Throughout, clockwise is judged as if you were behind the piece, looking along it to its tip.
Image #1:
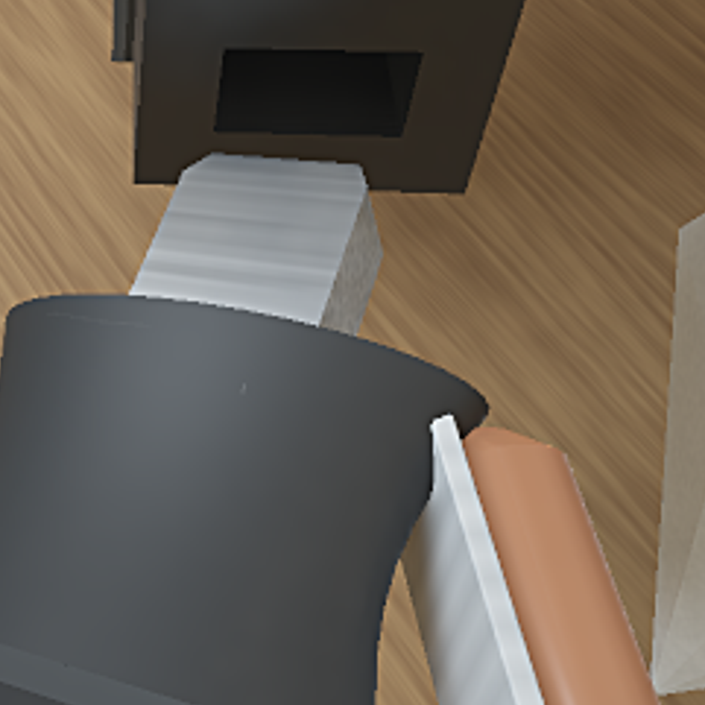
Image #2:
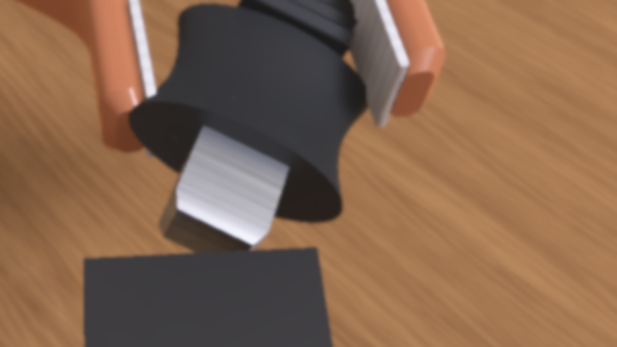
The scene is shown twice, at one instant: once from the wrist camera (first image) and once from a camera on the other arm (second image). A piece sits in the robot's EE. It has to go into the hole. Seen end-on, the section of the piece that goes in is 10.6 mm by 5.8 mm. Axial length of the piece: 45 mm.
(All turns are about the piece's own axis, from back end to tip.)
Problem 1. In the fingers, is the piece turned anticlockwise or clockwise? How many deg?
21 degrees anticlockwise
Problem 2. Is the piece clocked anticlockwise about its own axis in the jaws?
yes
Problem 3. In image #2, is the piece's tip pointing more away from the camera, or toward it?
toward
